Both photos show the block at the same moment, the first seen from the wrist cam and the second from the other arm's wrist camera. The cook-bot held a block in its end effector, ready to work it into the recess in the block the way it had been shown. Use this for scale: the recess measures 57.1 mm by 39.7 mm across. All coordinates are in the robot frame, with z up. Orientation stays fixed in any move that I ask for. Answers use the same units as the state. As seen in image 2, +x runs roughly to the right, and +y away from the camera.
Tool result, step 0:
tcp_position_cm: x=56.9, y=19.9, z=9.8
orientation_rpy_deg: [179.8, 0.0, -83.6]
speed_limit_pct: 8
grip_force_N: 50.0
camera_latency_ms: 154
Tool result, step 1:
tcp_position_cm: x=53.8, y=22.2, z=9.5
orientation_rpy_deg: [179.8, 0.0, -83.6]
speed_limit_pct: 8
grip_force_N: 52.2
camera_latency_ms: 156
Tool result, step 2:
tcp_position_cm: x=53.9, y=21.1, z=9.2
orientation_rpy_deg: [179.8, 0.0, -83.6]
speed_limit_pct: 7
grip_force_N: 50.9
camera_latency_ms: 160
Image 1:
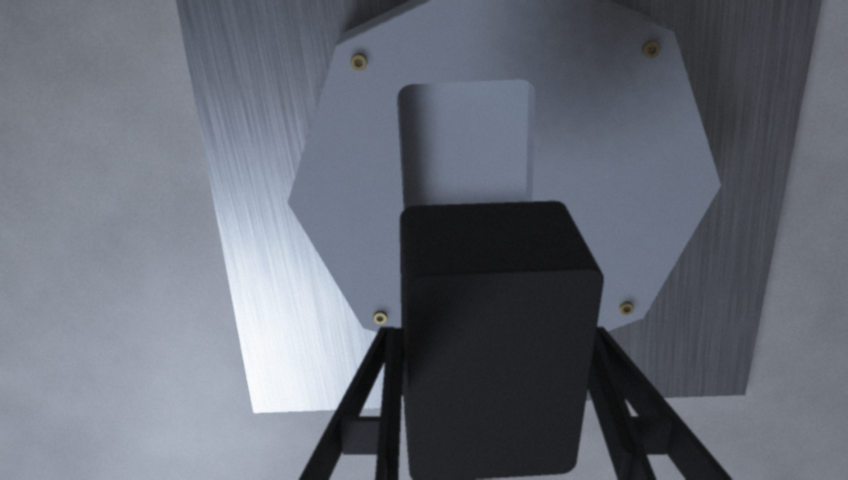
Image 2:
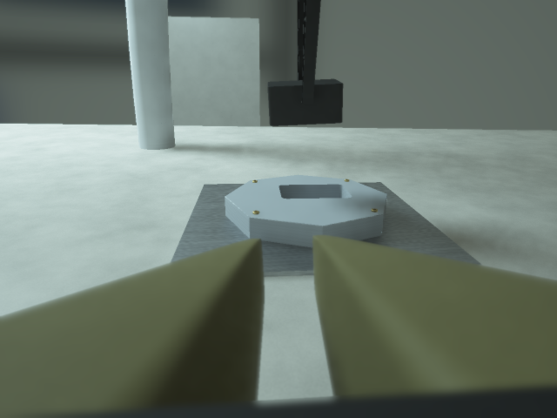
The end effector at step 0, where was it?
x=56.9, y=19.9, z=9.8
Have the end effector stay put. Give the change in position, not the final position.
x=0.0, y=0.0, z=0.0
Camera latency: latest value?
160 ms
